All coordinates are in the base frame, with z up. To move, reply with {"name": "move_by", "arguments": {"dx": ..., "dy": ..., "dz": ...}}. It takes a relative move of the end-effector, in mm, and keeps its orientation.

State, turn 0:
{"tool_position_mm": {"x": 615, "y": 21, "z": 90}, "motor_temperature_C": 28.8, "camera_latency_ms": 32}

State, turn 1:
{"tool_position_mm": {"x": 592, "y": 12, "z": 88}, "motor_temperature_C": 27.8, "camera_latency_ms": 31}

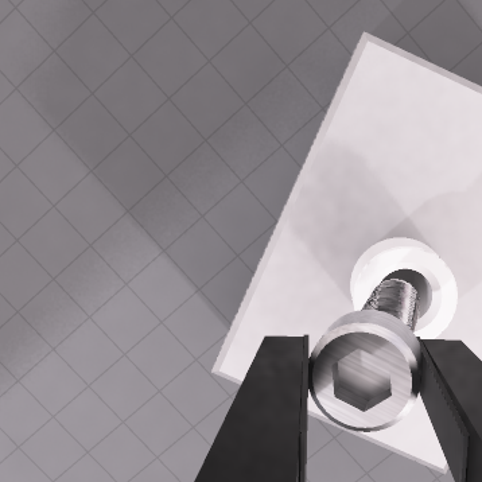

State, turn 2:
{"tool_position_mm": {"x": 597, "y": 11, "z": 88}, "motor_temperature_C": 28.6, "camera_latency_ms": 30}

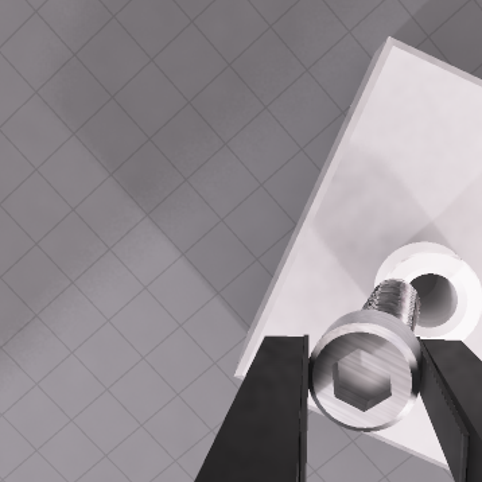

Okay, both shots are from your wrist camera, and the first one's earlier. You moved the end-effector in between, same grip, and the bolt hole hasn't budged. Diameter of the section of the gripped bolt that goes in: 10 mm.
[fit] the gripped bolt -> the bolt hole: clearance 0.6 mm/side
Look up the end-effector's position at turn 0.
{"x": 615, "y": 21, "z": 90}

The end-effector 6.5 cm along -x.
{"name": "move_by", "arguments": {"dx": -65, "dy": 0, "dz": 0}}
